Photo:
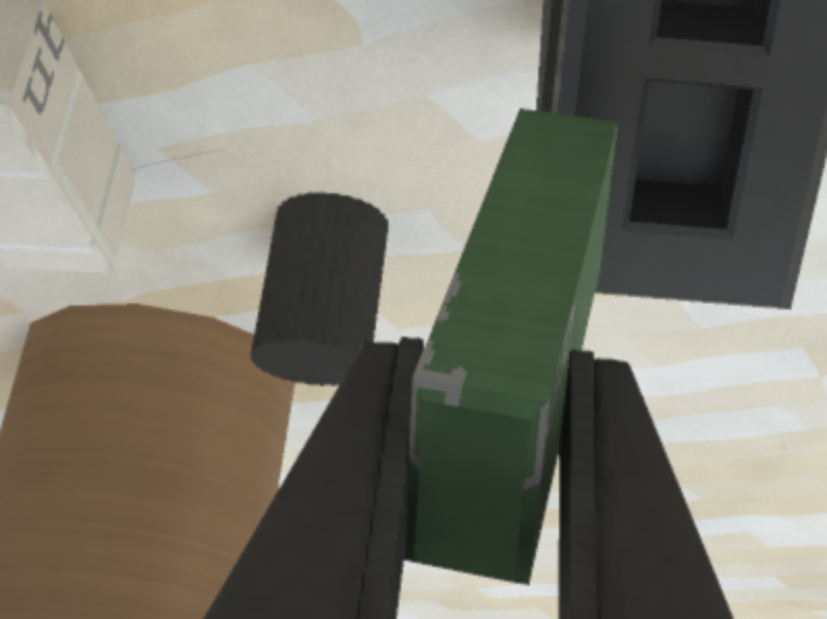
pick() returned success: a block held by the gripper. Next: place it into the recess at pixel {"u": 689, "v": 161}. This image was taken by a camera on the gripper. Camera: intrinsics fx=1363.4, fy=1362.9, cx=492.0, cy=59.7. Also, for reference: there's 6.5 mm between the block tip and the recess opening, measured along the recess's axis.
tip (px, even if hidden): [562, 186]
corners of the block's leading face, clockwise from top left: [531, 114], [607, 125], [591, 256], [519, 244]
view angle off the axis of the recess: 36°
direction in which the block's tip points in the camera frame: [0.19, -0.41, 0.89]
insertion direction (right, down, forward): [0.05, -0.52, 0.85]
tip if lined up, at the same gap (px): [695, 207]
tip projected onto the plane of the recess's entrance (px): [562, 141]
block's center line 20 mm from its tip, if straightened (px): [559, 354]
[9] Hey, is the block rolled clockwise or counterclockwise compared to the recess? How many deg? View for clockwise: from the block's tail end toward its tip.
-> 1° counterclockwise
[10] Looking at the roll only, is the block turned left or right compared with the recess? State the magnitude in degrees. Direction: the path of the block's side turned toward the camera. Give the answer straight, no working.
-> 1° left
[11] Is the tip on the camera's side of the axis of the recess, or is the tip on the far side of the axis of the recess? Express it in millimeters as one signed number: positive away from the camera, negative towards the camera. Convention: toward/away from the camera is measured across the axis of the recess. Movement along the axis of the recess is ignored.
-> -2.8
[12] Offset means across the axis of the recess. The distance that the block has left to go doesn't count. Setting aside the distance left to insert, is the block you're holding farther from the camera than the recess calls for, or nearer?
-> Nearer
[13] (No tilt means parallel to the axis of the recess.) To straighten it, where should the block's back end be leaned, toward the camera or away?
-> It should be leaned away from the camera.
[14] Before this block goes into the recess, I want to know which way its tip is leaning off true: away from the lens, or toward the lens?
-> Away from the lens
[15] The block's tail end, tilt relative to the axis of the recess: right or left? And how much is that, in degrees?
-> 8° left
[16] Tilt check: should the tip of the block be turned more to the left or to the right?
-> left
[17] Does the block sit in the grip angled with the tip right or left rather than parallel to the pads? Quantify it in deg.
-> 9° right
